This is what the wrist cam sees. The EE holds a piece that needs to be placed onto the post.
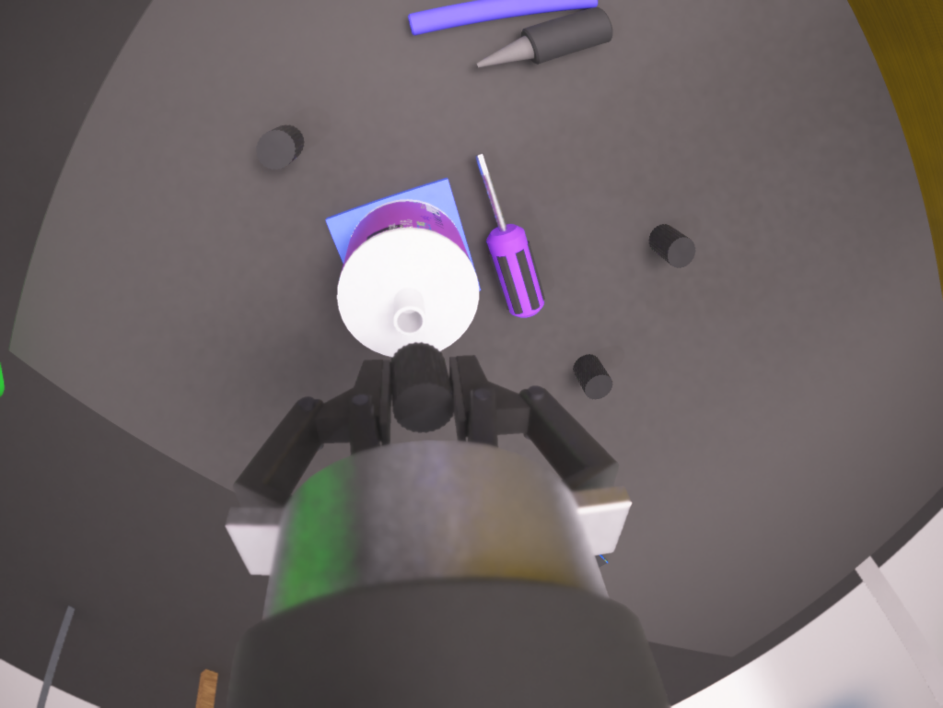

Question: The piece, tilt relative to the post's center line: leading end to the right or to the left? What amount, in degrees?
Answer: 2 degrees left

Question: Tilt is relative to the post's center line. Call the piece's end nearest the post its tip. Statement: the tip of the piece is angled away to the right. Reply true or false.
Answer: false

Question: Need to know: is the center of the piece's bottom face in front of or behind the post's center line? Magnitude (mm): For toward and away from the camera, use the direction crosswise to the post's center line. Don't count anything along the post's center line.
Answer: 0 mm

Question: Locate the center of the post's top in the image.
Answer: (410, 321)

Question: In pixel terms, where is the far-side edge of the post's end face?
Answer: (411, 335)

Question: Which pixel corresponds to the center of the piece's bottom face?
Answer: (417, 365)

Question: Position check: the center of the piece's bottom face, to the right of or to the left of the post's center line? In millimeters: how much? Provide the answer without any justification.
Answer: 1 mm right

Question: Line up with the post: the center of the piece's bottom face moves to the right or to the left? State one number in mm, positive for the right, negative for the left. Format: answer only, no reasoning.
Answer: -1

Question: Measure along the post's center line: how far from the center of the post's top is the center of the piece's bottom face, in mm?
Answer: 32 mm

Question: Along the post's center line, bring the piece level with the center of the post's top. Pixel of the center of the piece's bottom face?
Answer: (413, 320)

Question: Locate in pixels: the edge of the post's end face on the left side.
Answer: (393, 322)

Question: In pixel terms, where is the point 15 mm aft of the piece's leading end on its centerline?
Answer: (421, 392)

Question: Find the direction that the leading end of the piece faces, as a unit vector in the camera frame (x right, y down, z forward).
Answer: [-0.18, -0.52, 0.84]
